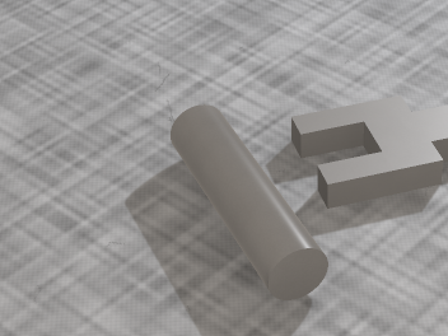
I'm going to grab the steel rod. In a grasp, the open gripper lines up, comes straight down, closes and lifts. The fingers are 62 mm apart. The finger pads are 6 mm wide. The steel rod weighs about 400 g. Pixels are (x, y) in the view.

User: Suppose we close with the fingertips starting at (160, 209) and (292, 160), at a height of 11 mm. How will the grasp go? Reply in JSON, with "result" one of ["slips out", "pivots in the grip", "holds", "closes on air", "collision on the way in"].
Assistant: {"result": "holds"}
